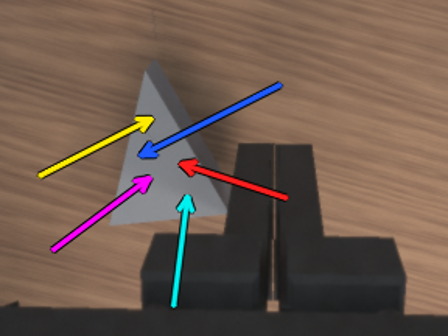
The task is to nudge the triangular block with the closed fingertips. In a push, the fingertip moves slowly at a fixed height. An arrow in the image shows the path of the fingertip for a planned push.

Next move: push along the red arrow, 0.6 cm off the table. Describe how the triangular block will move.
It slides, and turns clockwise by about 30° (seen from above).
